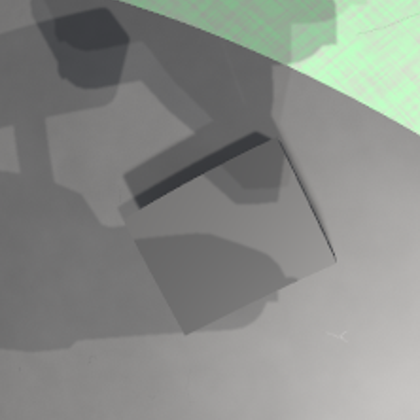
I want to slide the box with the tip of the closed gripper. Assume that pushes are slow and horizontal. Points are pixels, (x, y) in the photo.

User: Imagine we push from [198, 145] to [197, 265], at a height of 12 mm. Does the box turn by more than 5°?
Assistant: Yes.
